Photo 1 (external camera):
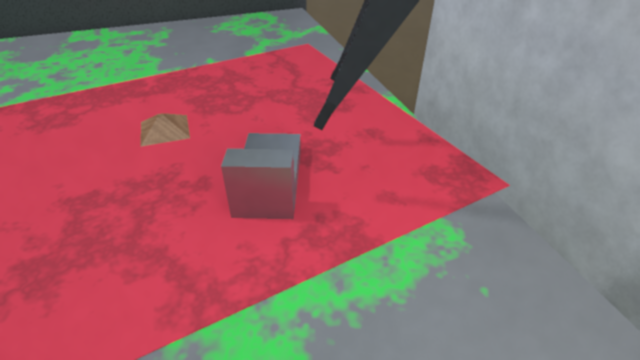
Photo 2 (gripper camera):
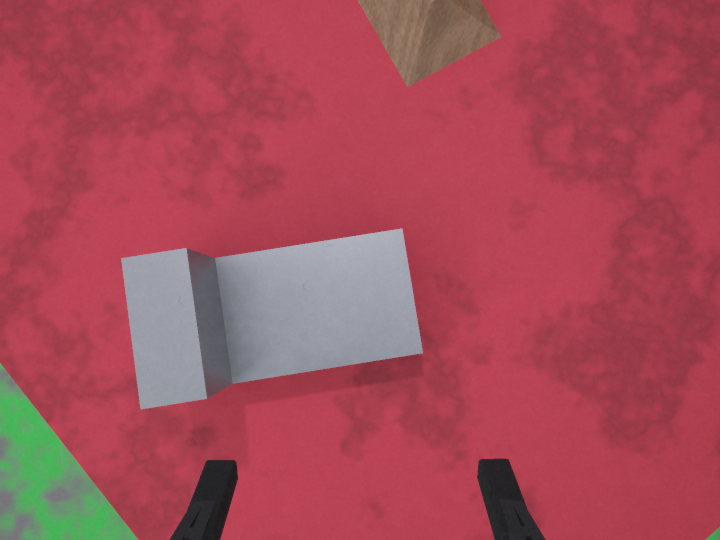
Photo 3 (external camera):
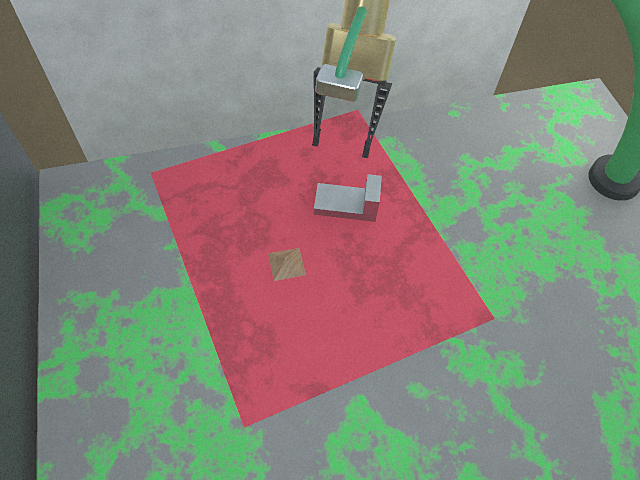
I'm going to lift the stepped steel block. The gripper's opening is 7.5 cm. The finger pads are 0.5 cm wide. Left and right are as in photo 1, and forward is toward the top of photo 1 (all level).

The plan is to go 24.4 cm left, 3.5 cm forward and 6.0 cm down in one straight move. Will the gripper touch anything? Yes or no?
No
